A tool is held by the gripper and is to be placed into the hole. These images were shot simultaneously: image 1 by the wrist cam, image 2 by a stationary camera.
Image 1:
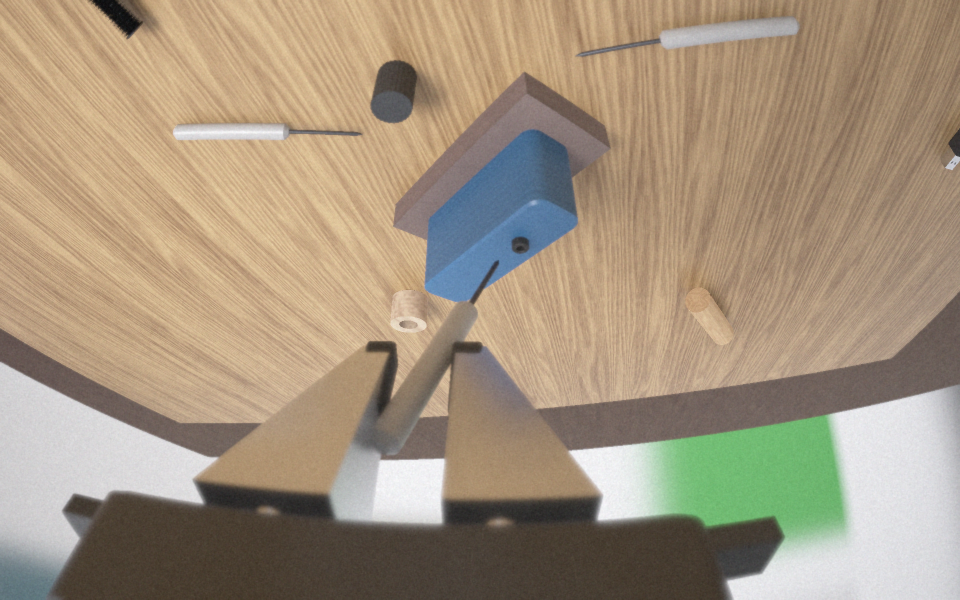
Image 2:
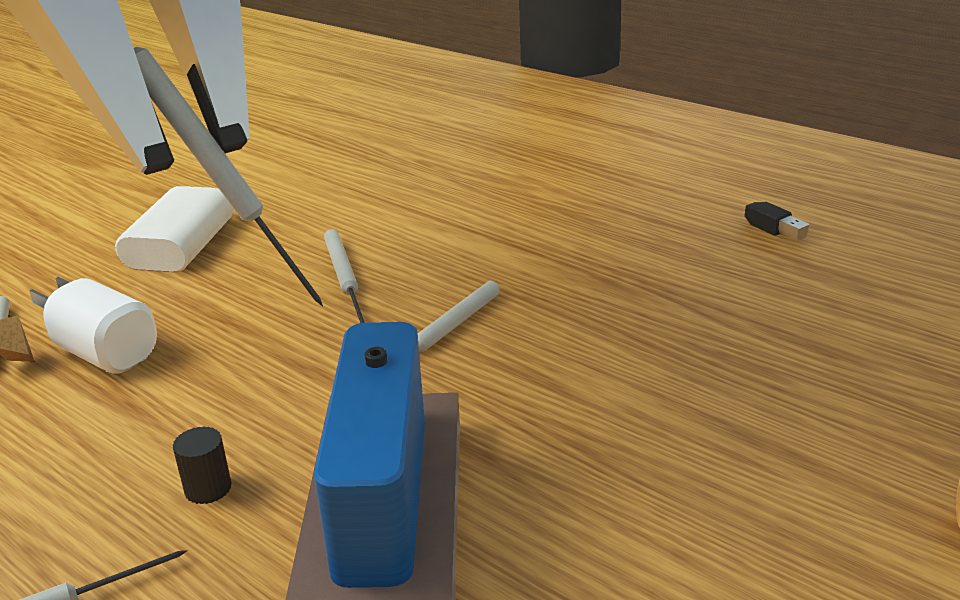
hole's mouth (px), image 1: [520, 249]
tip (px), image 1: [498, 260]
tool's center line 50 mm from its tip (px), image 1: [448, 339]
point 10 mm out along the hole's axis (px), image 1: [521, 270]
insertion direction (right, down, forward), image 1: [0.00, -0.87, 0.48]
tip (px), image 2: [322, 306]
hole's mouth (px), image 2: [375, 352]
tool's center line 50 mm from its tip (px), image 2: [223, 173]
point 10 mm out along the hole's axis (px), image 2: [372, 325]
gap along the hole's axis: 14.1 mm
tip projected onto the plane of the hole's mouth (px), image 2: [328, 344]
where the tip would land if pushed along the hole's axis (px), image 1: [497, 228]
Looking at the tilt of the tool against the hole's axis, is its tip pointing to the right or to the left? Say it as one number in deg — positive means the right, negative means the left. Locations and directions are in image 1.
16
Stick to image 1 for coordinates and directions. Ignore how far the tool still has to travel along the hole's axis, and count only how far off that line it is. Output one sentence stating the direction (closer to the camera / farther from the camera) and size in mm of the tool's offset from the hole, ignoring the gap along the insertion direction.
The tool is 14.2 mm closer to the camera.
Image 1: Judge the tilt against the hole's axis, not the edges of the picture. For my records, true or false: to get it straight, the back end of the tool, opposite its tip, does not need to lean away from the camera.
False
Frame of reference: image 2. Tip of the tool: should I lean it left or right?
Left.
